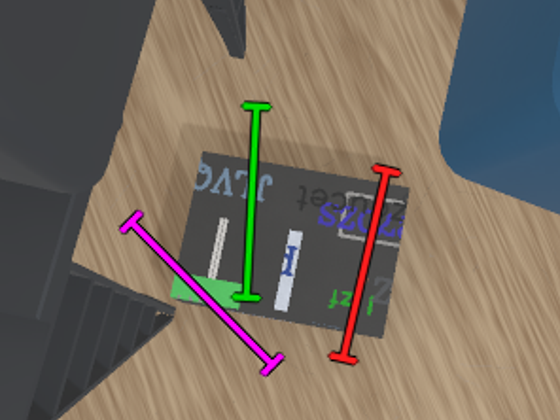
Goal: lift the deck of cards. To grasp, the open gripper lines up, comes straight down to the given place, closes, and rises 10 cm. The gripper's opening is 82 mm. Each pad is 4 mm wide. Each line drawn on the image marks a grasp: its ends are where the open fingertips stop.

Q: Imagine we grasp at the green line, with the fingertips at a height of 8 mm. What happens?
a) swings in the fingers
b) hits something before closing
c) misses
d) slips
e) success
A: b
